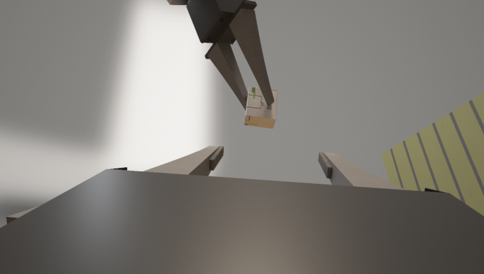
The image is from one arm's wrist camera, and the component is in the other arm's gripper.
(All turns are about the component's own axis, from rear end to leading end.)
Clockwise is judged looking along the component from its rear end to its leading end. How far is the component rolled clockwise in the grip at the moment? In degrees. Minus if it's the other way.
+27

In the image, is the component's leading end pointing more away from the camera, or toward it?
toward

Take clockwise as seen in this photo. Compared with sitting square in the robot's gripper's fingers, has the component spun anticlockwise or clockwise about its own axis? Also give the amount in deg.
anticlockwise, 27 degrees
